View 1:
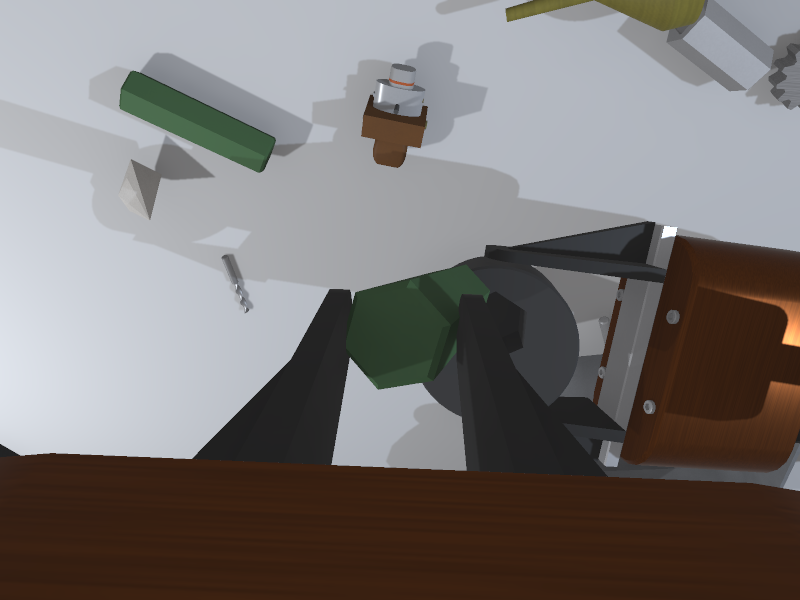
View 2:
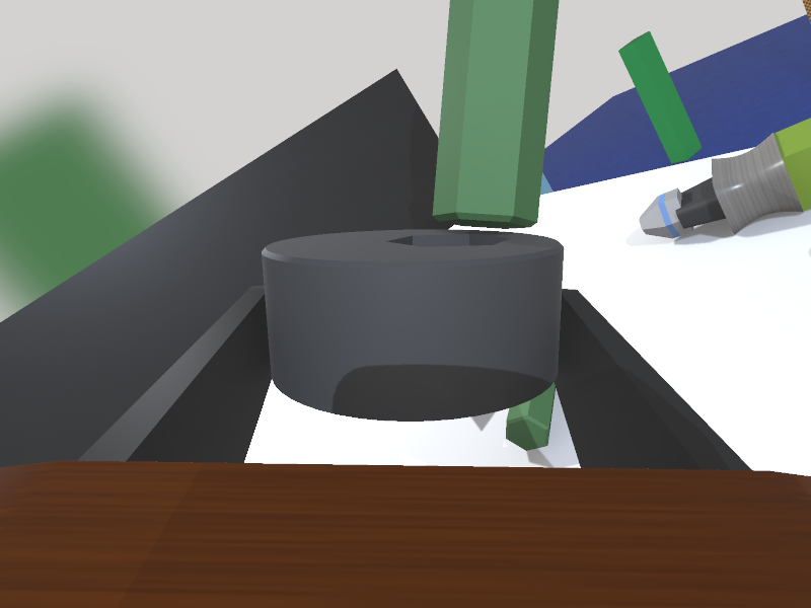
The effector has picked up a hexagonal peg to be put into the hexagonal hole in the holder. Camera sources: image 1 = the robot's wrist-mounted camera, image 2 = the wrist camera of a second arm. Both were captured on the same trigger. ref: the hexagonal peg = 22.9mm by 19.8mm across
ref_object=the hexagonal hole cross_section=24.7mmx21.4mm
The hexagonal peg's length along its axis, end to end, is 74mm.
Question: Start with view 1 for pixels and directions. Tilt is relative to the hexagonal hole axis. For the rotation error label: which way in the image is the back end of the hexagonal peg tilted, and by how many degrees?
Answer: Left, 7.7°
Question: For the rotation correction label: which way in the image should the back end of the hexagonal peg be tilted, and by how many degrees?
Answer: Right, 7.7°
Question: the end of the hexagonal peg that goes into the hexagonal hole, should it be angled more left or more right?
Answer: left
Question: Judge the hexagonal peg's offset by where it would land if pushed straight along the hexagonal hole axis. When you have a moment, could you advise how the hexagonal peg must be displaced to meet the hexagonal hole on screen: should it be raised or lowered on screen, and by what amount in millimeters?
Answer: Lowered, 10.3 mm
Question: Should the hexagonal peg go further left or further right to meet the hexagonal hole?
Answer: right
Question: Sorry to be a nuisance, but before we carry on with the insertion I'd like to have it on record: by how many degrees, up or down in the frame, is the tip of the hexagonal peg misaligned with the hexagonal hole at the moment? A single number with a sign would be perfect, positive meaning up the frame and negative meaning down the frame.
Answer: -6.4°
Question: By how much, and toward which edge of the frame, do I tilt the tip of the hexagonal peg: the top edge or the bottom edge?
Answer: 6.4° toward the top edge
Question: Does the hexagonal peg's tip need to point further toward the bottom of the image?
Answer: No
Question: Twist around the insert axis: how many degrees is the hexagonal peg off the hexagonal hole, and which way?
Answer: 12.9°, clockwise
